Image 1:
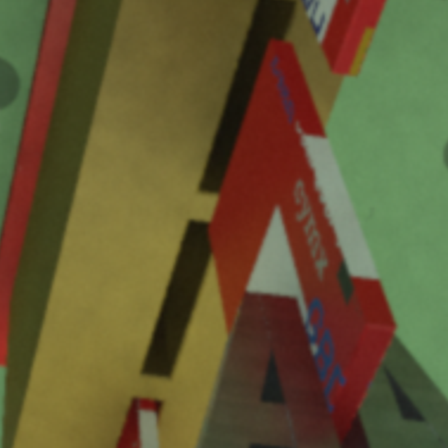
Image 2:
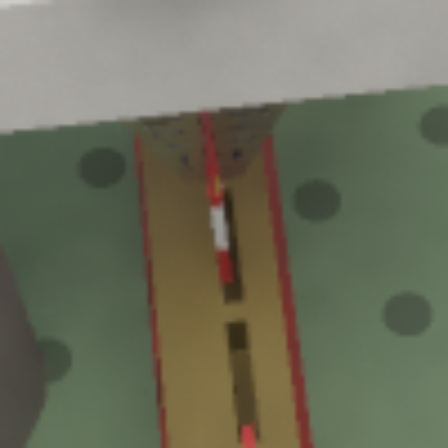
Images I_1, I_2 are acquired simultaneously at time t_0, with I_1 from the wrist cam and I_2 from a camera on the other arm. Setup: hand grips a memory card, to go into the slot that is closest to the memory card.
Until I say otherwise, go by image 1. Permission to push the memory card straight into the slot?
Not yet. Move the memory card 0.07 cm to the right. Then slide it straight in.
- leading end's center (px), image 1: [247, 139]
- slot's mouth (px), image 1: [245, 102]
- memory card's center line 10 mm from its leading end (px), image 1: [266, 213]
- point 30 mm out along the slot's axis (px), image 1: [311, 349]
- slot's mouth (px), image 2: [227, 245]
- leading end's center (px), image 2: [221, 229]
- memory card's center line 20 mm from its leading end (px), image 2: [213, 175]
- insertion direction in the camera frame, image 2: [0.00, 0.44, 0.90]
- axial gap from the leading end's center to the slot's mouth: 0.61 cm
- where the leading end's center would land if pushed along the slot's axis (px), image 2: [223, 245]
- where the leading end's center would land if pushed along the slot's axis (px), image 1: [237, 100]
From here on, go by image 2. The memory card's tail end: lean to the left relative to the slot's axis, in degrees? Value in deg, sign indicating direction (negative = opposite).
0
